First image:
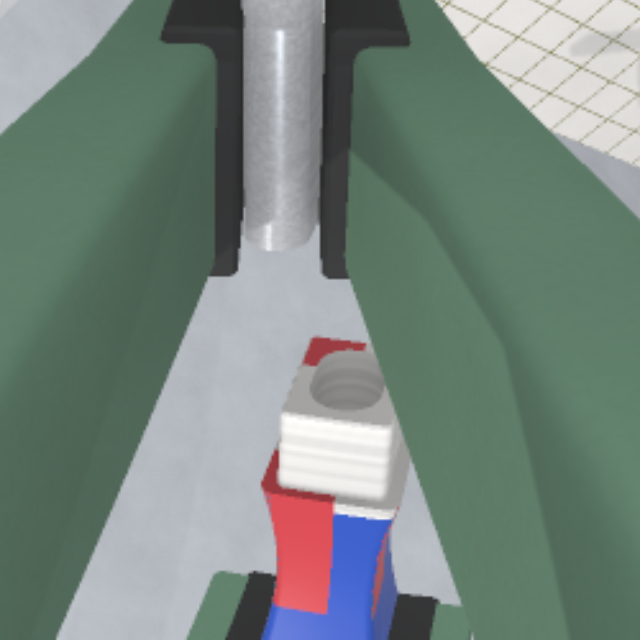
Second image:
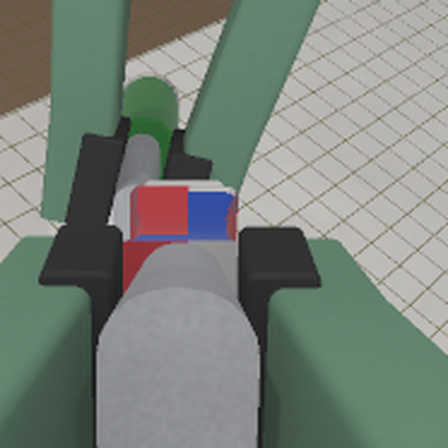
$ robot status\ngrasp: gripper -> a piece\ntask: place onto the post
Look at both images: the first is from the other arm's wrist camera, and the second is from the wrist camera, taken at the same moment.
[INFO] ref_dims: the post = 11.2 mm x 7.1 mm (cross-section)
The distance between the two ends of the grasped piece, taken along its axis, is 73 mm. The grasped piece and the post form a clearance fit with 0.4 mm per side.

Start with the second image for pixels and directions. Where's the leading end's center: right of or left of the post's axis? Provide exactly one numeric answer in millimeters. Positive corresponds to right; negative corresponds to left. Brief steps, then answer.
Leading end at [183, 232], post at [134, 217]
Gap along the axis ≈ 17.5 mm
Pushed straight on, it lands at [184, 197]
Its miss has a component of 48.4 px right
Scale that way ≈ 5.91 px/mm
Offset = 48.4 / 5.91 = 8.2 mm
Answer: 8.2
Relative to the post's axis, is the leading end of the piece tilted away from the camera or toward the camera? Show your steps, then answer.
If it were straight, the piece would be seen about 20° from end-on
It's seen about 14° from end-on
Its tail end leans 20 - 14 = 6° toward the camera, so its leading end points away from the camera
Answer: away
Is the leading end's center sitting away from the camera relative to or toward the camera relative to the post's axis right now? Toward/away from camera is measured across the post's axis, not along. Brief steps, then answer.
The second image: leading end at [183, 232], post at [134, 217]
The first image: leading end at [349, 379], post at [282, 222]
Let g be the gap along the axis, d the offset away from the second image's camera, and s the offset to the right in the second image
s ≈ 8.2 mm
In the second image it looks 1.2 mm out along the axis: 0.33 g + 0.94 d - 0.06 s = 1.2
In the first image it looks 17.7 mm out along the axis: 0.84 g - 0.53 d + 0.08 s = 17.7
Solving: g = 17.5 mm, d = -4.4 mm
Answer: toward
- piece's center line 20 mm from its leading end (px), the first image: [338, 511]
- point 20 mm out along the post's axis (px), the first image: [281, 366]
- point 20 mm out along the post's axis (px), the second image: [128, 259]
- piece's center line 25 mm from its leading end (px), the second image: [182, 279]
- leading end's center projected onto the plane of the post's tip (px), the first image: [355, 250]
